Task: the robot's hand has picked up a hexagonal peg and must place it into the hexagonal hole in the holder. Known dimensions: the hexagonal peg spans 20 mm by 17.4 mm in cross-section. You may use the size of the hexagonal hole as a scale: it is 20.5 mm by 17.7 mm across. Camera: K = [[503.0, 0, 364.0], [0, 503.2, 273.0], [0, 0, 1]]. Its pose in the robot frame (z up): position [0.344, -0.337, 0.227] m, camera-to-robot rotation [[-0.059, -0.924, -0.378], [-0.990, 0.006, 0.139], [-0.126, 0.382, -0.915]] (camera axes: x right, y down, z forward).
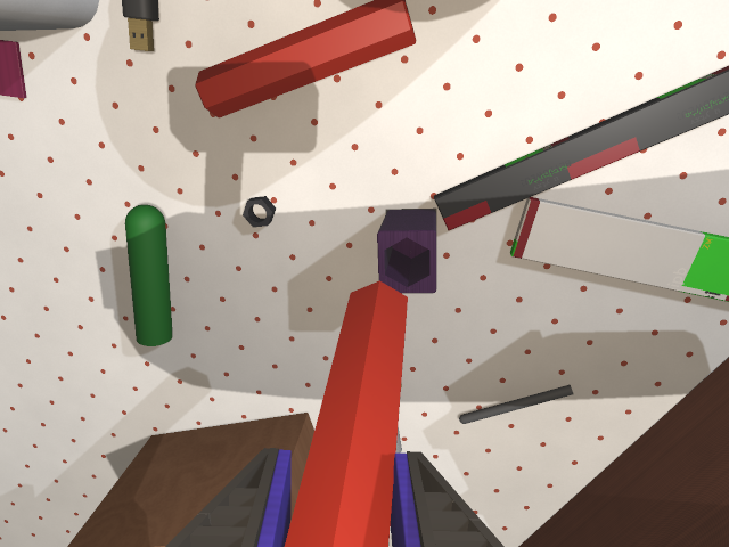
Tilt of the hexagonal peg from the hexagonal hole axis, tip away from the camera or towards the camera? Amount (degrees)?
12° towards

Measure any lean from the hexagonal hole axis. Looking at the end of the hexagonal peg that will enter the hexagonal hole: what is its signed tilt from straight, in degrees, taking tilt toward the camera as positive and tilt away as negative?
12°
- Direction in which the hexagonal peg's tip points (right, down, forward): [0.12, -0.51, 0.85]
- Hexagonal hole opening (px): [407, 262]
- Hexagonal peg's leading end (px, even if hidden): [378, 307]

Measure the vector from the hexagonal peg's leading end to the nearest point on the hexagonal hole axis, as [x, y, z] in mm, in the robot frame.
[0.1, -6.4, 0.0]

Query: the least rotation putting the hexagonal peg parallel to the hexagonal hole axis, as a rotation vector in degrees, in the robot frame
[0, 12, 0]

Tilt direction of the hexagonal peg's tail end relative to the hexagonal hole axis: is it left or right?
Right

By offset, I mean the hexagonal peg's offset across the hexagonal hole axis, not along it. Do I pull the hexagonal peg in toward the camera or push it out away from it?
Pull it in toward the camera, 2 mm.

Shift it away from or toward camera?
Toward
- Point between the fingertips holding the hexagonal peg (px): [341, 485]

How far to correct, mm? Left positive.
-6 mm

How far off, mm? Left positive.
6 mm

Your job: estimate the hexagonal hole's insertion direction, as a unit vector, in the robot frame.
[-0.07, 0.00, -1.00]
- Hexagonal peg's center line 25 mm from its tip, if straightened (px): [368, 343]

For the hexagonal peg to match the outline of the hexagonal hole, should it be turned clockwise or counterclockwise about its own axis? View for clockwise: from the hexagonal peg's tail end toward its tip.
Counterclockwise

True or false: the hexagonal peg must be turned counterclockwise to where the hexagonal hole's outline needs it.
True

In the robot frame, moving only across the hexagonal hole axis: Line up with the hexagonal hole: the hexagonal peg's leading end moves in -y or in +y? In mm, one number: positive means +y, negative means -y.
-6
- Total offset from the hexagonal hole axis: 6 mm
